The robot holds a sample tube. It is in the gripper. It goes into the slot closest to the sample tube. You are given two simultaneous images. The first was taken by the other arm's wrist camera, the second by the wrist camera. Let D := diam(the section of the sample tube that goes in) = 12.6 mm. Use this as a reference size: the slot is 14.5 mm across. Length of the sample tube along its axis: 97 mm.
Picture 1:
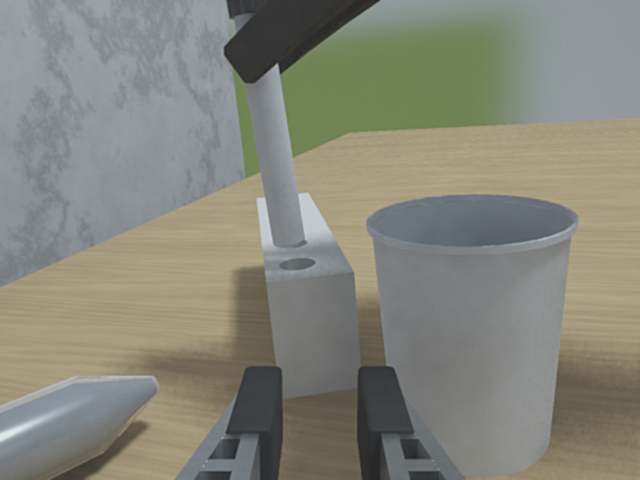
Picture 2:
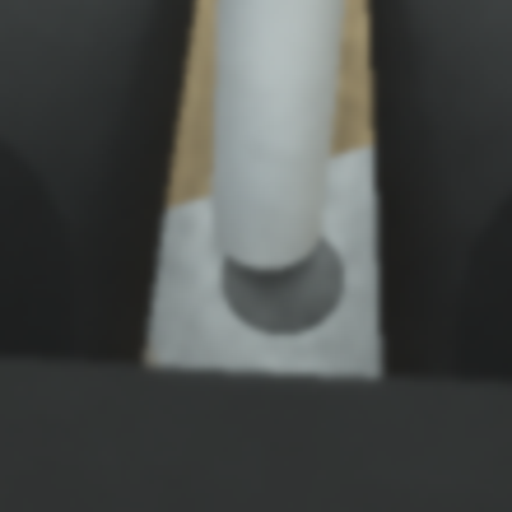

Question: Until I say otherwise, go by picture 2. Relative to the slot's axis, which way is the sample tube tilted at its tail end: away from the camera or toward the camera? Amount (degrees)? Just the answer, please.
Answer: away, 4°
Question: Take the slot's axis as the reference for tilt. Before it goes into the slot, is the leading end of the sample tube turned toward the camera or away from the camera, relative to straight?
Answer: toward
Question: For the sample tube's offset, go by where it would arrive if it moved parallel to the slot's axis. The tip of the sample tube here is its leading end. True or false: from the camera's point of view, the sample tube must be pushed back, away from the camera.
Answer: False
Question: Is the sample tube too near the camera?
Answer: No
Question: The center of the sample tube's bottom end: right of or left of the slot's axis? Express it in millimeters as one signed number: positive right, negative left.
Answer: -2
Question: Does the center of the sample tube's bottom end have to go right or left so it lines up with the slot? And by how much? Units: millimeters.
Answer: right, 2 mm
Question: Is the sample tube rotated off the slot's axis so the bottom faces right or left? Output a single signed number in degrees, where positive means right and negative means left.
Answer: 0
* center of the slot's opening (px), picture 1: (297, 264)
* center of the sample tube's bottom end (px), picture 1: (289, 242)
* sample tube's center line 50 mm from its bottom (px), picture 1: (267, 111)
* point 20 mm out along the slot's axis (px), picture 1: (292, 214)
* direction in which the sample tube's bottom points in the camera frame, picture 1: [0.14, 0.95, 0.26]
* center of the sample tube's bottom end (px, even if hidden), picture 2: (267, 224)
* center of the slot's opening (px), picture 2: (282, 277)
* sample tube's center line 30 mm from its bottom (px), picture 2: (277, 63)
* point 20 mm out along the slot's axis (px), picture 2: (289, 190)
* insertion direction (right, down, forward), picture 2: [-0.05, 0.67, 0.74]
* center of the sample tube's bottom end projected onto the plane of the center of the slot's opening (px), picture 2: (265, 264)
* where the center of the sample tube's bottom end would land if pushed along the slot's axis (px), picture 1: (291, 265)
